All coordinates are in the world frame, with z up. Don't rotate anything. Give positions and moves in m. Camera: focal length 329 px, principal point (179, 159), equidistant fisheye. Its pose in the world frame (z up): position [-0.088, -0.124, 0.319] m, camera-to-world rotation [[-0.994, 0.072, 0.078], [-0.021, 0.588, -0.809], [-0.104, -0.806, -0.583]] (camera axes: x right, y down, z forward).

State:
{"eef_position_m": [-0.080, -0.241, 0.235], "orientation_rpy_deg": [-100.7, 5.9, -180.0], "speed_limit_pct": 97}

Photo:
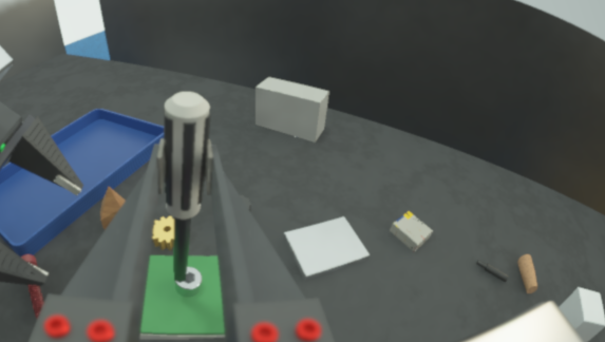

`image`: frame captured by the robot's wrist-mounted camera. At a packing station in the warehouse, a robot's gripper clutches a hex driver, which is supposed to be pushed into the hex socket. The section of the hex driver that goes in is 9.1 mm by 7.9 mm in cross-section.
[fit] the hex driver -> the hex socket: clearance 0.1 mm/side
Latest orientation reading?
[-100.7, 5.9, -180.0]
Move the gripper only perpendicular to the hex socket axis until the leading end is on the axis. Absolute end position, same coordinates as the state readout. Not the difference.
[-0.086, -0.249, 0.234]
